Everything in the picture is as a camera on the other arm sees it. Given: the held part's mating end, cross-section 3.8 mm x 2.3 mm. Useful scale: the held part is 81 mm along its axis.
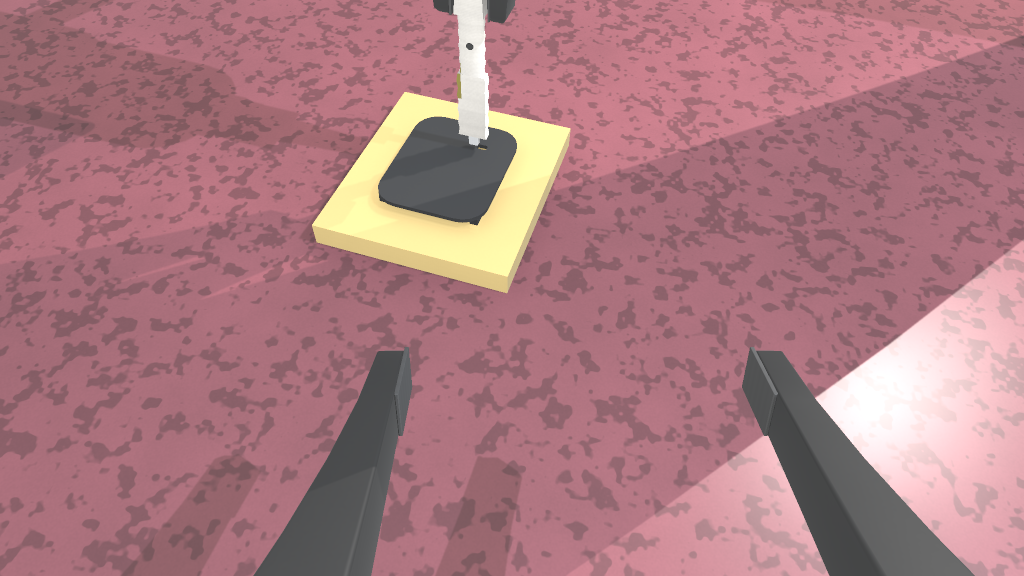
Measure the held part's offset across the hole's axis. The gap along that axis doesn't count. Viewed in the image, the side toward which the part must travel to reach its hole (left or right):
Right
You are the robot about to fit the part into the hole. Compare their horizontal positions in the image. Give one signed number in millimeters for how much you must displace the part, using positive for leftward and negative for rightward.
-3 mm
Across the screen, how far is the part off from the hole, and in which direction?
3 mm to the left
